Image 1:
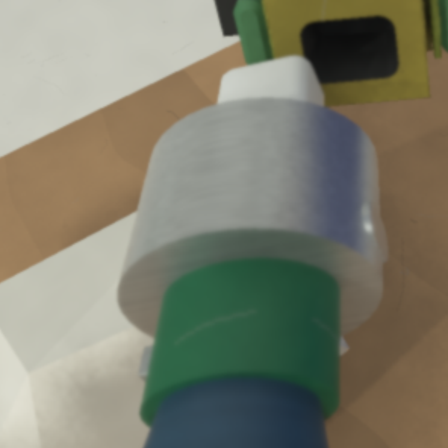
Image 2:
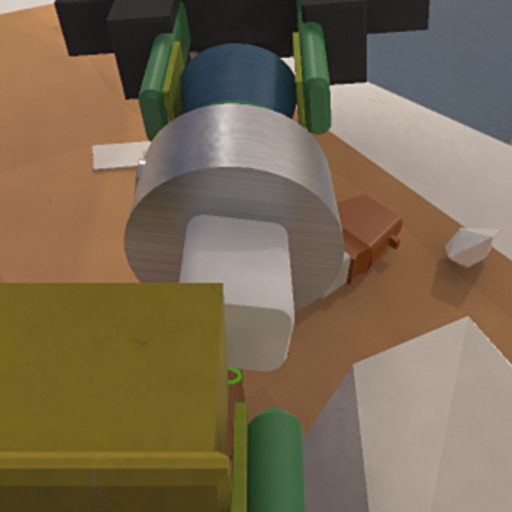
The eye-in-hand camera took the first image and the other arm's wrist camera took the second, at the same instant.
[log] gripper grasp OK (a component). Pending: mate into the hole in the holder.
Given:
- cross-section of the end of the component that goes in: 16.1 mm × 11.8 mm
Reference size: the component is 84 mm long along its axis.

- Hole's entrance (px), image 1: (350, 50)
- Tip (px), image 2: (232, 337)
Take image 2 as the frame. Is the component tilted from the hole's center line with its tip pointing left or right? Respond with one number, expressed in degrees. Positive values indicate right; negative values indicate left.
-1
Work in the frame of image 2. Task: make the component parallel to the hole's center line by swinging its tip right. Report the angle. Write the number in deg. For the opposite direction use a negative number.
1
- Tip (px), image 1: (273, 86)
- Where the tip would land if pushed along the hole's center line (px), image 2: (231, 356)
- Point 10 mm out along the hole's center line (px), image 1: (347, 78)
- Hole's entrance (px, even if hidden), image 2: (121, 337)
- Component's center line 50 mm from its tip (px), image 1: (246, 346)
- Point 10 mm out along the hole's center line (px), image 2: (133, 276)
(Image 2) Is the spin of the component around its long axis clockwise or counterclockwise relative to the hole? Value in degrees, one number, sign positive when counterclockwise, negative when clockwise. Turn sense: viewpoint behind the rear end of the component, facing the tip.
9
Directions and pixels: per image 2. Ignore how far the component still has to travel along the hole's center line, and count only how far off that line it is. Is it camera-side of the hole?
No.
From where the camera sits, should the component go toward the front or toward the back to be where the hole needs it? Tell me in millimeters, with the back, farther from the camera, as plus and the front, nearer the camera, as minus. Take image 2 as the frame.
-2 mm
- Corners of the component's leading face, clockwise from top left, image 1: (219, 72), (304, 52), (325, 100), (245, 117)
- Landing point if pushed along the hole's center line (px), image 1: (275, 78)
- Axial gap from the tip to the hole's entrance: 3 mm
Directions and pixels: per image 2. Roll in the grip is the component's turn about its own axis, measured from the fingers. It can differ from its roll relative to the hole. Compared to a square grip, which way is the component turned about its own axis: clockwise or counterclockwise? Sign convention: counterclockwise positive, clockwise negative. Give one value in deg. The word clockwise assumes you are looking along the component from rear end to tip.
13
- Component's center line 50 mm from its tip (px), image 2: (237, 159)
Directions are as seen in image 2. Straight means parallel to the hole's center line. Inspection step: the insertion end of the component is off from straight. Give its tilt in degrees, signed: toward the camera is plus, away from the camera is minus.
12°
